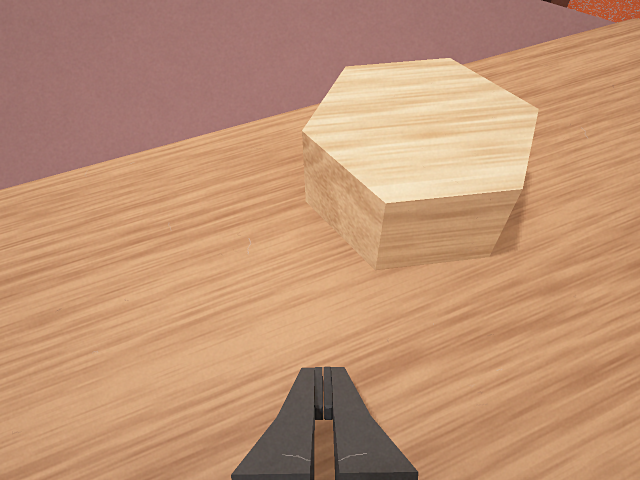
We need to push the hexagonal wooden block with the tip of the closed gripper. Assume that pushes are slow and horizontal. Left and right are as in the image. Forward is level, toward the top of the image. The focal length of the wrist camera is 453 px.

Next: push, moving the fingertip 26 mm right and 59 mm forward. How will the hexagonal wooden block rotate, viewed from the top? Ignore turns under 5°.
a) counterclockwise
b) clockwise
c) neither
c

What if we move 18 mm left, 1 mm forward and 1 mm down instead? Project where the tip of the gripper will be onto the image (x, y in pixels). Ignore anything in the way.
[259, 369]

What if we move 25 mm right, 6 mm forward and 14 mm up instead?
[418, 329]

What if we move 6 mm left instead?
[302, 372]
